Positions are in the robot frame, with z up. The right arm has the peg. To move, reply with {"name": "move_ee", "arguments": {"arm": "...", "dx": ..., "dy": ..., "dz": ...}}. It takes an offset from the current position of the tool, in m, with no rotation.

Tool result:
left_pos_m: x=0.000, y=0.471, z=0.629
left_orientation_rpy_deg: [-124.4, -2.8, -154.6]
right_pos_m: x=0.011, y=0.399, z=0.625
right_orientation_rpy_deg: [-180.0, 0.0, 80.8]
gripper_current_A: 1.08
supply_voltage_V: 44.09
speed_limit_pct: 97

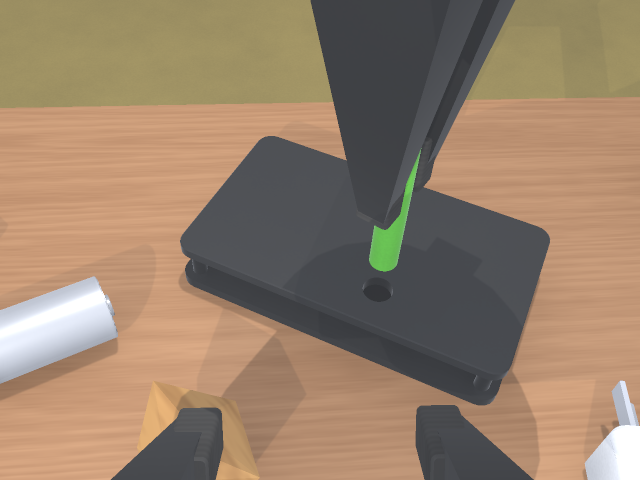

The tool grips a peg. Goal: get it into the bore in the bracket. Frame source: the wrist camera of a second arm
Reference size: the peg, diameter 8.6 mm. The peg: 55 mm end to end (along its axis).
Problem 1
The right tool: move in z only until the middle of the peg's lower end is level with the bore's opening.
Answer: {"name": "move_ee", "arguments": {"arm": "right", "dx": 0.000, "dy": 0.000, "dz": -0.015}}
